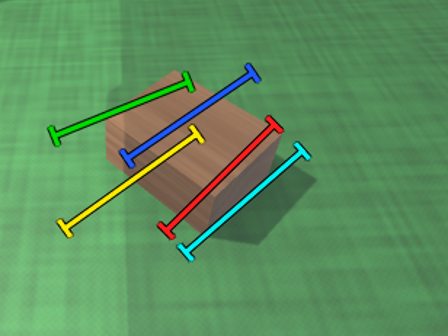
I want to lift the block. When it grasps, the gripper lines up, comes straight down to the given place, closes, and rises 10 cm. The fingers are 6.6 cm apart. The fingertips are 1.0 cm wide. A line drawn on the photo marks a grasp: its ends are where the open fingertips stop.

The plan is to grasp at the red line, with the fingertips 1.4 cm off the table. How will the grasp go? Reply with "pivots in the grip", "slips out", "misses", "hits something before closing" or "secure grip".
secure grip
